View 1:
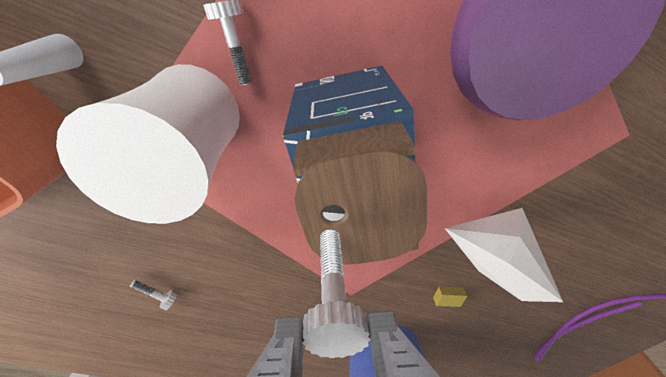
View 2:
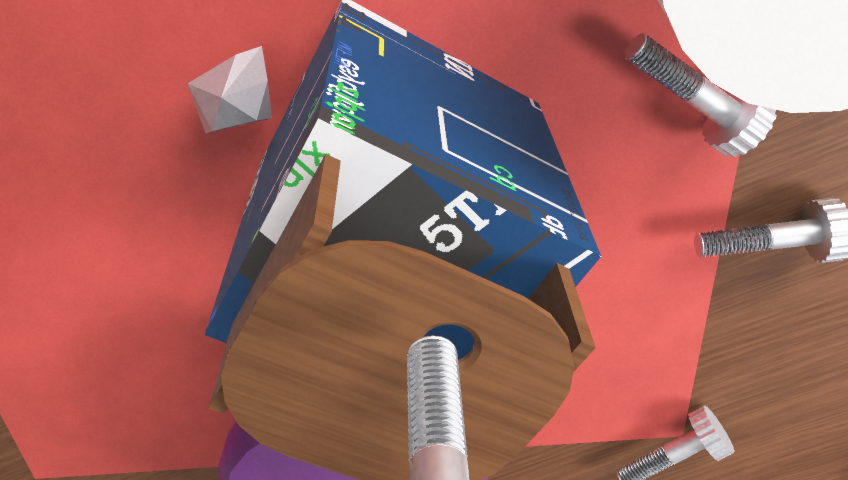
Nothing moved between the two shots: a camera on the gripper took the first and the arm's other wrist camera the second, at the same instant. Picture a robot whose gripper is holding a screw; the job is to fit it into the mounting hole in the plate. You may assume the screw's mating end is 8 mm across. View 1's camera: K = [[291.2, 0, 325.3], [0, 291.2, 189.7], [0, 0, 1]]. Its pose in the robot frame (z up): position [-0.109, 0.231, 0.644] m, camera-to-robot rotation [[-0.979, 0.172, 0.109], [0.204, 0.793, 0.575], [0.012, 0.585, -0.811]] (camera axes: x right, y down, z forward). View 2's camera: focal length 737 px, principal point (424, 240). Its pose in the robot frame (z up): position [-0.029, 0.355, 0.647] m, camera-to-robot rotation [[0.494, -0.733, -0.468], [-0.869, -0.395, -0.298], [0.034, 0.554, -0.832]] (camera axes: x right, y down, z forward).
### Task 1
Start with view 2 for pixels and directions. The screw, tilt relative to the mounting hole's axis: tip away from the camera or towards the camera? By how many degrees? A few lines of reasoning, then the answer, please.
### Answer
Tip at (432, 352)
20 mm back along its center line: (438, 456)
If it were straight, that would be at (438, 454)
The difference has a component of 2.3 px away from the camera
At about 4.98 px/mm, that's 2.3 / 4.98 = 0.5 mm
Its back end leans asin(0.5 / 20) = 1° that way, so its tip points towards the camera
Answer: 1° towards

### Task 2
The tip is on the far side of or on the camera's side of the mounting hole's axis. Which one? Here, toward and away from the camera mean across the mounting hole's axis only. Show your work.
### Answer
View 2: tip at (432, 352), mounting hole at (447, 348)
View 1: tip at (330, 236), mounting hole at (334, 215)
Let g be the gap along the axis, d the offset away from view 2's camera, and s the offset to the right in view 2
s ≈ -2.6 mm
In view 2 it looks 0.5 mm out along the axis: 0.67 g + 0.74 d + 0.01 s = 0.5
In view 1 it looks 8.4 mm out along the axis: 0.65 g - 0.51 d - 0.56 s = 8.4
Solving: g = 6.6 mm, d = -5.2 mm
Answer: camera's side

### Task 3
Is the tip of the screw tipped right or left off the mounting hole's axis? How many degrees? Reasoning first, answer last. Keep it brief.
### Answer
Tip at (432, 352)
20 mm back along its center line: (438, 456)
If it were straight, that would be at (438, 454)
The difference has a component of 0.6 px left
At about 7.44 px/mm, that's 0.6 / 7.44 = 0.1 mm
Its back end leans asin(0.1 / 20) = 0° that way
Answer: 0°

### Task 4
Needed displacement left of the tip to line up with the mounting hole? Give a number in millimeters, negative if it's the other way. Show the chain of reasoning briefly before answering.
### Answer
Tip at (432, 352), mounting hole at (447, 348)
Gap along the axis ≈ 6.5 mm
Pushed straight in, it lands at (430, 326)
Its miss has a component of 15.8 px left
Scale that way ≈ 6.02 px/mm
Offset = 15.8 / 6.02 = 2.6 mm
Answer: -2.6
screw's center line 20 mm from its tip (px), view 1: (332, 277)
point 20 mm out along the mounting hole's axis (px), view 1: (336, 252)
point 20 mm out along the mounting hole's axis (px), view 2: (456, 441)
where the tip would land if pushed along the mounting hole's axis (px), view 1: (329, 225)

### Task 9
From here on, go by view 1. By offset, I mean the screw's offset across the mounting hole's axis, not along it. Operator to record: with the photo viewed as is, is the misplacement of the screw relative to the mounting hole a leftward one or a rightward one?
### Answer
Leftward

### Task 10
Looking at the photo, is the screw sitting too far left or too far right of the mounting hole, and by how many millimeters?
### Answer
Too far left, 2.0 mm

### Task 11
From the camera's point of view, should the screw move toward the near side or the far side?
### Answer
Toward the near side.
